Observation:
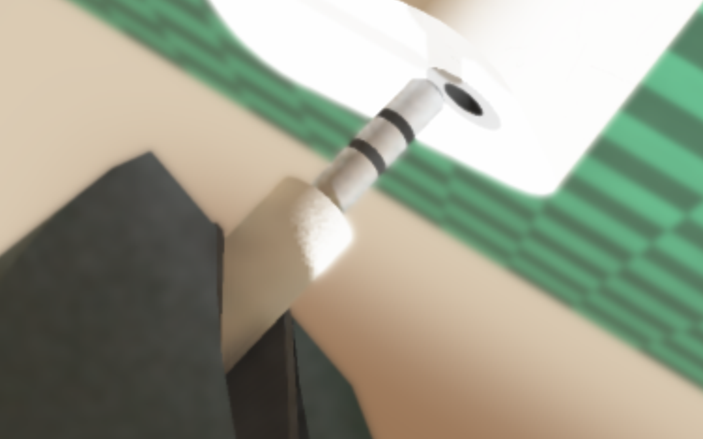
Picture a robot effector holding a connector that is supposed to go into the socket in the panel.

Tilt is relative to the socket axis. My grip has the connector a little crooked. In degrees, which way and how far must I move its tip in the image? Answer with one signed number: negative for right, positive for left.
4°
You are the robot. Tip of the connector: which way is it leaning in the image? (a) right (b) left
a
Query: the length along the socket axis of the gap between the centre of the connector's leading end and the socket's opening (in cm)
0.17 cm
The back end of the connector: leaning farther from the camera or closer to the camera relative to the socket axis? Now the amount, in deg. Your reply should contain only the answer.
closer, 8°
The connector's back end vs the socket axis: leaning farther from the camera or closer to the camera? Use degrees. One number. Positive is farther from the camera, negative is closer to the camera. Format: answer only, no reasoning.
-8
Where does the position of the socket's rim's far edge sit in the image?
(458, 105)
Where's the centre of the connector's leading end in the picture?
(431, 89)
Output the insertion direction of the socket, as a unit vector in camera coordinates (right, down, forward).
[0.62, -0.77, 0.15]
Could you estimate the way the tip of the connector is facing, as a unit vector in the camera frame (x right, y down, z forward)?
[0.66, -0.70, 0.29]
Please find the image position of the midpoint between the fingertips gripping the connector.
(208, 298)
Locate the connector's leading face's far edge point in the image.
(426, 95)
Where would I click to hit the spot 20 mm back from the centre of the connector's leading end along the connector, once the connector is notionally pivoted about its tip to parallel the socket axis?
(273, 284)
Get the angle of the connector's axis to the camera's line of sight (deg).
64°
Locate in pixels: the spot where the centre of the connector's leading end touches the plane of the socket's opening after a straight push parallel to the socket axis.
(444, 73)
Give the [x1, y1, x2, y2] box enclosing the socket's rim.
[443, 82, 483, 115]
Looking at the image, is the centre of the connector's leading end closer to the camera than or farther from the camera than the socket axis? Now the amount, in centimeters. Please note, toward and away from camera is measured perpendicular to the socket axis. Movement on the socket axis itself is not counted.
closer, 0.19 cm
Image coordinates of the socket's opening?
(463, 99)
